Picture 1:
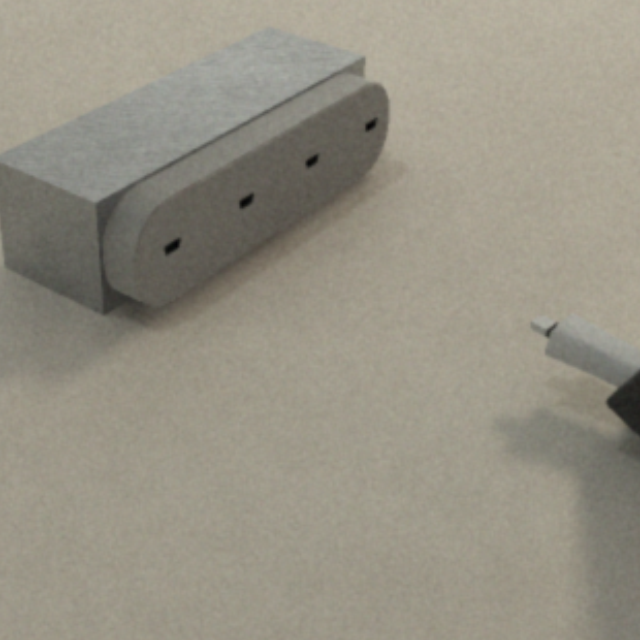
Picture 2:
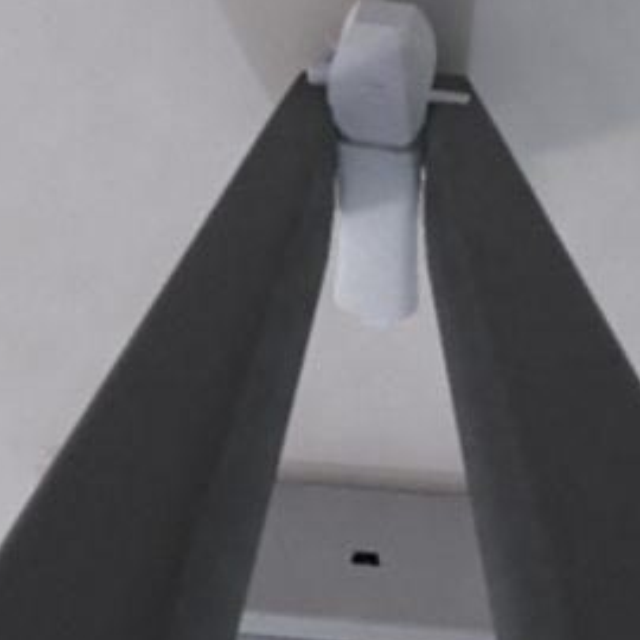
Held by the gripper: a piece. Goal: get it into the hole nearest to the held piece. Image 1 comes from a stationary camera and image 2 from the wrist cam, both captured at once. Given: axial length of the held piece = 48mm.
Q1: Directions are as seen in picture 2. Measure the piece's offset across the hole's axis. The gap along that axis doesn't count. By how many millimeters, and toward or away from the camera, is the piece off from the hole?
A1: 1.1 mm away from the camera.
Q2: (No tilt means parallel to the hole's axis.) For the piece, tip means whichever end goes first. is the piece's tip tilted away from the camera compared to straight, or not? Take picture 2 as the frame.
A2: no
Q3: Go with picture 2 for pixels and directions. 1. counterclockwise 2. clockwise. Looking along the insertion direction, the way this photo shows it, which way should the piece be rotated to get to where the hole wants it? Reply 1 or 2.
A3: 1
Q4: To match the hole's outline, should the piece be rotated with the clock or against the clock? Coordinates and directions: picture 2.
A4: against
